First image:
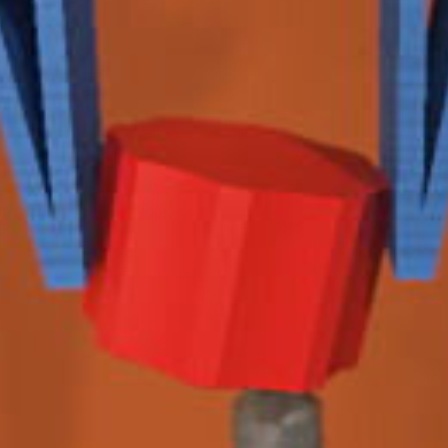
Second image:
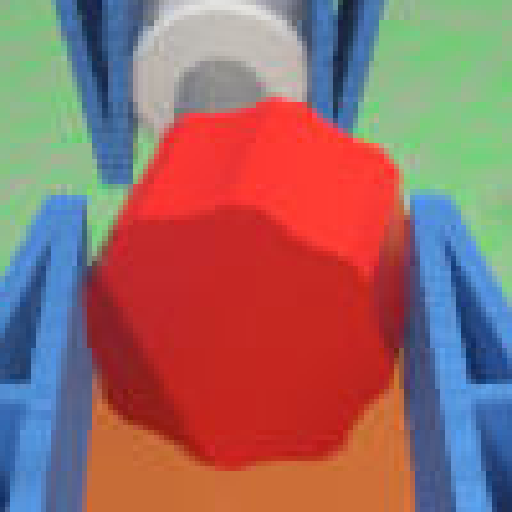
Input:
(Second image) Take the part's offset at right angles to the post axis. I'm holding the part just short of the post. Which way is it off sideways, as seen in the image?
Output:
Right.

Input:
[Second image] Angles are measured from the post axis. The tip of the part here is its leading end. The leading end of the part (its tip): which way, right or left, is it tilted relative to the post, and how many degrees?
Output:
Right, 12°

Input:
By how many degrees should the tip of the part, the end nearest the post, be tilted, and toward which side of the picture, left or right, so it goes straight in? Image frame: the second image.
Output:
12° to the left

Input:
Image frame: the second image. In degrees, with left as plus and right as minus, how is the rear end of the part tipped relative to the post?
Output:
+12°

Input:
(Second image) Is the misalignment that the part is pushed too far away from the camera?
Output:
No

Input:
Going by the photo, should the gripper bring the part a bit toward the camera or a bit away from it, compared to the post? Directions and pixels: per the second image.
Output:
A bit away from the camera, 5.2 mm.

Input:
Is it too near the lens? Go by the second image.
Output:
Yes
